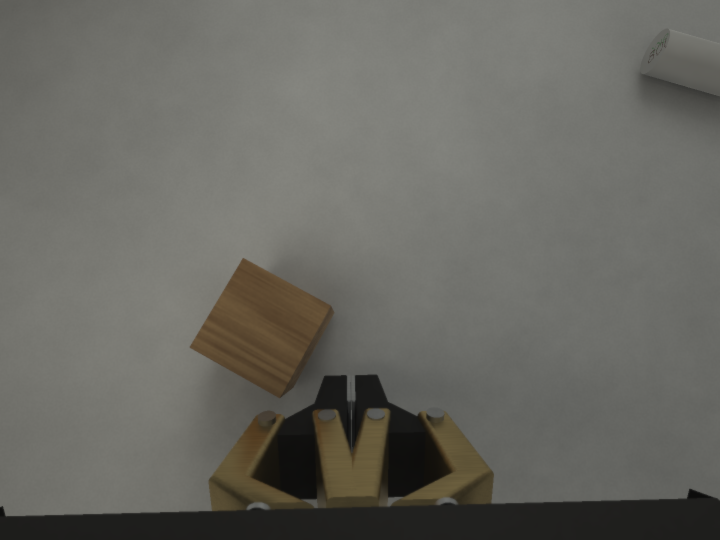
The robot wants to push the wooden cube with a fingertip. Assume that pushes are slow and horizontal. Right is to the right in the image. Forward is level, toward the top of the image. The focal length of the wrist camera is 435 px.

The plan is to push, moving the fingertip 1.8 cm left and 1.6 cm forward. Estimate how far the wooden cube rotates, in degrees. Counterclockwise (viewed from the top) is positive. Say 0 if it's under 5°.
0

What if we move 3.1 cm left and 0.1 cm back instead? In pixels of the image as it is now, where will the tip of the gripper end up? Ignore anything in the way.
(253, 407)

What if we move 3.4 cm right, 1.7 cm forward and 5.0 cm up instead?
(512, 349)

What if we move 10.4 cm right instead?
(675, 401)
